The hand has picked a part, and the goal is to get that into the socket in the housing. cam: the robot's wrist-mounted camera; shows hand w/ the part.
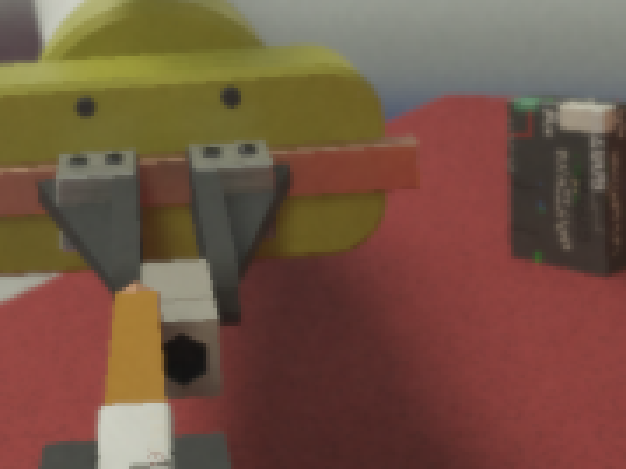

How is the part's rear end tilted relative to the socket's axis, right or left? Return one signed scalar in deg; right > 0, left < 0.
-1
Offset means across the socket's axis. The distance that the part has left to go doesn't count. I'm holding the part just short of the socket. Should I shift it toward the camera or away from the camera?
I should shift it away from the camera.
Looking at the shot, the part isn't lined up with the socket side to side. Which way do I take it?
Right
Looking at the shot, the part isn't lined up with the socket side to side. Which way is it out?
Left
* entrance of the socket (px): (182, 359)
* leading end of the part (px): (138, 304)
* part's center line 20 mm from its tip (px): (138, 381)
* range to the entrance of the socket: 17.0 cm
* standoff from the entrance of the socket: 15.8 mm
